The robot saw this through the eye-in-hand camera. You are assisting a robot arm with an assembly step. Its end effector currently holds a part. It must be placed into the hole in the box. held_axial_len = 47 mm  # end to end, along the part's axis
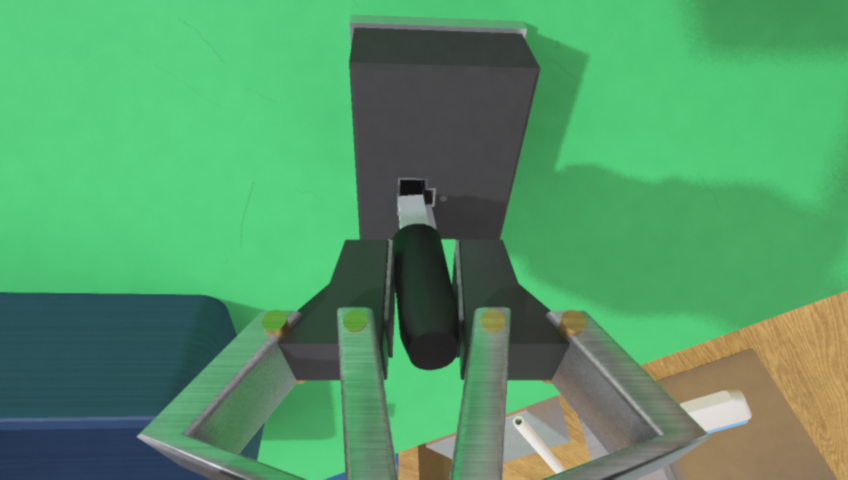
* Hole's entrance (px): (412, 197)
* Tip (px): (410, 213)
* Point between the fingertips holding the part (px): (424, 262)
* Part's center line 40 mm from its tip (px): (428, 323)
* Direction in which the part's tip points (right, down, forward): [-0.11, -0.61, 0.78]
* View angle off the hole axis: 39.2 deg
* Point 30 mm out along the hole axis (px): (416, 281)
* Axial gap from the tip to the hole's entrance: 2.4 mm
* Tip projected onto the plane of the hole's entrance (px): (410, 207)
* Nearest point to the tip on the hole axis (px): (412, 203)
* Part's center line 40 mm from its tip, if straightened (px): (417, 337)
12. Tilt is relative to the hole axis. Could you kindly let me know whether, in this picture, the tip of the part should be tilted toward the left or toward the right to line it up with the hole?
The tip should be tilted toward the right.
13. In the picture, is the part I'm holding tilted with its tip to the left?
Yes
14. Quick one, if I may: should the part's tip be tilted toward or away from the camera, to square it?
Toward
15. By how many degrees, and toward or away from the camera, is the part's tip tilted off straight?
6.5 degrees, away from the camera.
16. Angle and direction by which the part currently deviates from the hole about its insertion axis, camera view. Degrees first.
3.3° counterclockwise
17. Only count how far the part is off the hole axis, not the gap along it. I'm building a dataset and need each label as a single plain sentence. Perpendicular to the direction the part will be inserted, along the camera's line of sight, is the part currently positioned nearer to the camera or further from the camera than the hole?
It is positioned further from the camera.
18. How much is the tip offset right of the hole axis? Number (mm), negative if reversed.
-0.6
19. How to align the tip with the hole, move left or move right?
Right
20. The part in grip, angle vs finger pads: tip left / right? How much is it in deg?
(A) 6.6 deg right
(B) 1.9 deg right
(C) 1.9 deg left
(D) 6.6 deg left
D
